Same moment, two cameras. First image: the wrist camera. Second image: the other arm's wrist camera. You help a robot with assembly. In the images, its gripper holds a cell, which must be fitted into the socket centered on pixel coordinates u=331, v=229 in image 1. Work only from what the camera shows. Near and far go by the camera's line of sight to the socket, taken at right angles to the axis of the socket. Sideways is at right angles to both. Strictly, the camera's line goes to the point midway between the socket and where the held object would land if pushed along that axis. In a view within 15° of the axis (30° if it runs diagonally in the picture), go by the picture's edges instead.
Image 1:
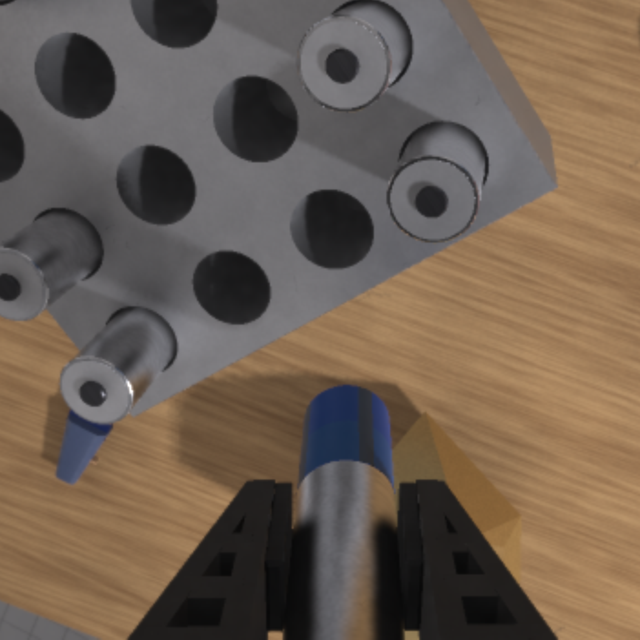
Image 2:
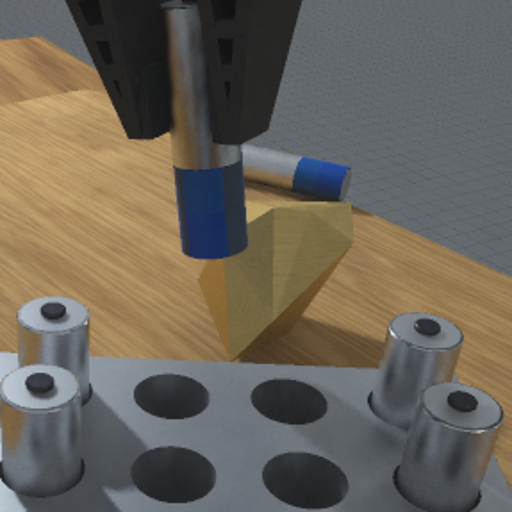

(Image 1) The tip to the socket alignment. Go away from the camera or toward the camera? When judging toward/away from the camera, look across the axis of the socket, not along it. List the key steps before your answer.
Image 1: tip at (346, 420), socket at (331, 229)
Image 2: tip at (214, 248), socket at (171, 395)
Let g be the gap along the axis, d the offset away from image 1's camera, and s the offset to the right in image 1
s ≈ 16.2 mm
In image 1 it looks 26.0 mm out along the axis: 0.43 g + 0.9 d - 0.12 s = 26.0
In image 2 it looks 32.4 mm out along the axis: 0.81 g + 0.36 d + 0.47 s = 32.4
Solving: g = 21.3 mm, d = 20.9 mm
So: toward

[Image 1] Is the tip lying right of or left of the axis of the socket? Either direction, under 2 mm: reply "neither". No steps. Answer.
right
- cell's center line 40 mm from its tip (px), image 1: (343, 621)
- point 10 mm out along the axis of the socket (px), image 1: (318, 251)
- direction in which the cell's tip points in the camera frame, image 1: [-0.03, -0.34, 0.94]
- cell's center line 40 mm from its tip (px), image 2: (198, 55)
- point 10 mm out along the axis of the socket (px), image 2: (174, 355)
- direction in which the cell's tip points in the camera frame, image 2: [0.12, 0.88, 0.46]
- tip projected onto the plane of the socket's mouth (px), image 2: (206, 332)
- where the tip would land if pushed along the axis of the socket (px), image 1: (369, 354)

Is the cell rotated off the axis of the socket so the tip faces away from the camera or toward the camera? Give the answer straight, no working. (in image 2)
toward

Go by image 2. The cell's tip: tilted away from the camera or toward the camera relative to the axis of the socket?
toward
